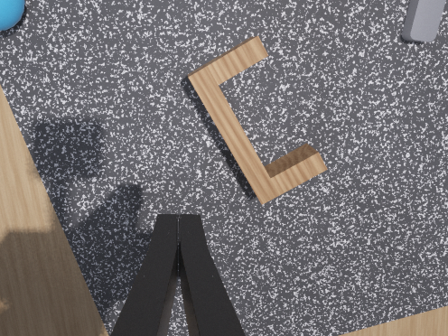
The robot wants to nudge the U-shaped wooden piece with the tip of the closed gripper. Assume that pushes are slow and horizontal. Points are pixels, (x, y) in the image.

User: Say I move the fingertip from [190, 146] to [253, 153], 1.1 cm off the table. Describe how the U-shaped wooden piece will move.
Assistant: It slides, and turns counterclockwise by about 20° (seen from above).

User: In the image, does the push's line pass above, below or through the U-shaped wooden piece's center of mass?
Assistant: Below it

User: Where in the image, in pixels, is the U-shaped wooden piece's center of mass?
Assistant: [246, 126]

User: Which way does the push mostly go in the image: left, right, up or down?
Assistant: right
